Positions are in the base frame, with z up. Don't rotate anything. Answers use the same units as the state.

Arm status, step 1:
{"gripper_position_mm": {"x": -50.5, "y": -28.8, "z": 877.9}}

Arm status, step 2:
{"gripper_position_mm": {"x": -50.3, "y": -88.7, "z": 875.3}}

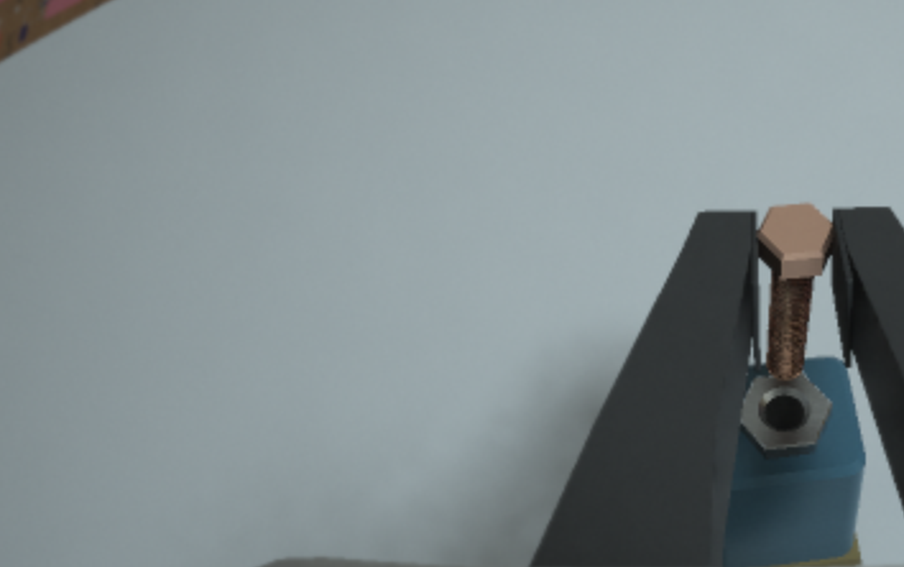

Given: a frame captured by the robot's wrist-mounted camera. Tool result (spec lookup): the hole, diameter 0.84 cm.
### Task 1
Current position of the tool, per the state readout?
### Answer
{"x": -50.3, "y": -88.7, "z": 875.3}
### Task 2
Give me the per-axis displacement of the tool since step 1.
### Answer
{"x": 0.2, "y": -59.9, "z": -2.6}
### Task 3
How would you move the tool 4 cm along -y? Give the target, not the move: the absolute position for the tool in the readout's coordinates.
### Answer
{"x": -50.3, "y": -128.7, "z": 875.3}
